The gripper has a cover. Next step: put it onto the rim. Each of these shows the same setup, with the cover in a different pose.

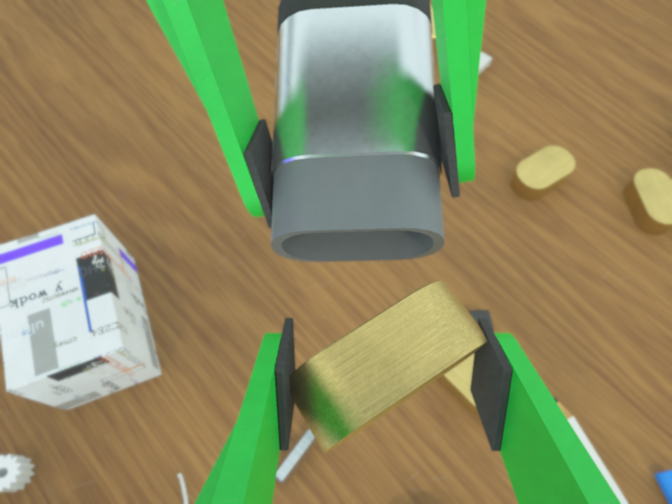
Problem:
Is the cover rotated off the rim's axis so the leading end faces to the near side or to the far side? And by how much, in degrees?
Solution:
2° to the far side
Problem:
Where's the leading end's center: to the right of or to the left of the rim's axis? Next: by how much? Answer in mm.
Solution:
2 mm right
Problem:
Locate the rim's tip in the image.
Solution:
[357, 246]

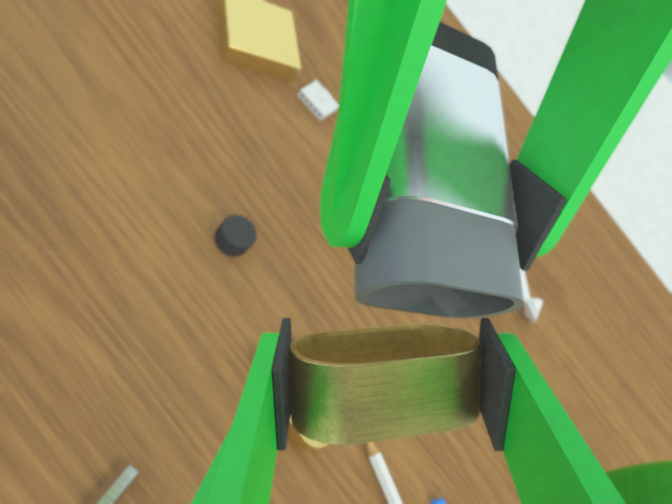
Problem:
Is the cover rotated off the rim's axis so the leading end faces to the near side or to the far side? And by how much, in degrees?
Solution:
28° to the near side
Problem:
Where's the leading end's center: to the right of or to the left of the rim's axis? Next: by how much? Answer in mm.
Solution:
15 mm left
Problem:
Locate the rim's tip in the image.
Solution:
[440, 302]

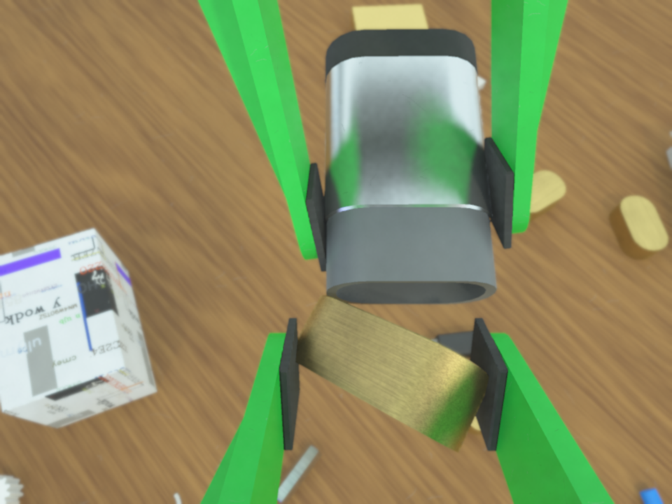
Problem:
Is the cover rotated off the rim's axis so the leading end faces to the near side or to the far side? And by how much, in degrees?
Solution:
2° to the near side
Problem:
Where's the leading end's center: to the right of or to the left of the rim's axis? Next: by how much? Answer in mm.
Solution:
3 mm left
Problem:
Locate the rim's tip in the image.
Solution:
[409, 293]

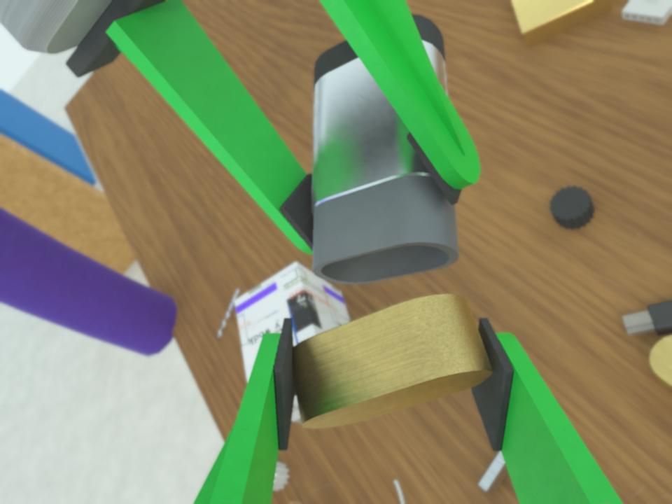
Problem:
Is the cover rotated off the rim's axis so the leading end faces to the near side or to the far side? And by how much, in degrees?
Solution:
5° to the far side
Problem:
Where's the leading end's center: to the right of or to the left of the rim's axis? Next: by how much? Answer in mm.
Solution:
2 mm left
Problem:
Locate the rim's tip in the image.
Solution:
[382, 265]
